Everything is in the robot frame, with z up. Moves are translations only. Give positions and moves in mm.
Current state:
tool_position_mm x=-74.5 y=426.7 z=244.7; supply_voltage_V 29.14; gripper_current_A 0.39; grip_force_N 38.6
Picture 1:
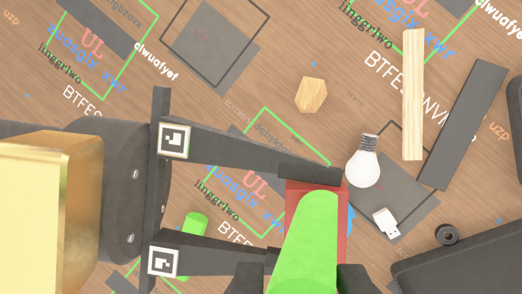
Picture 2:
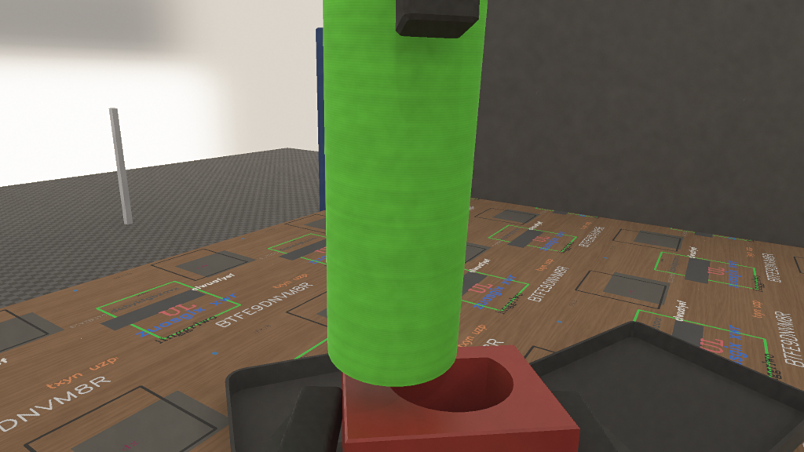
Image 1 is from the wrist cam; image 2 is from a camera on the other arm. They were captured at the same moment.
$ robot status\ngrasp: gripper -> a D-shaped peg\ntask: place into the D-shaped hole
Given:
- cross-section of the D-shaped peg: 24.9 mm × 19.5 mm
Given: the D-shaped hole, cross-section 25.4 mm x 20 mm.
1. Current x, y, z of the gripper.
x=-74.5 y=426.7 z=244.7
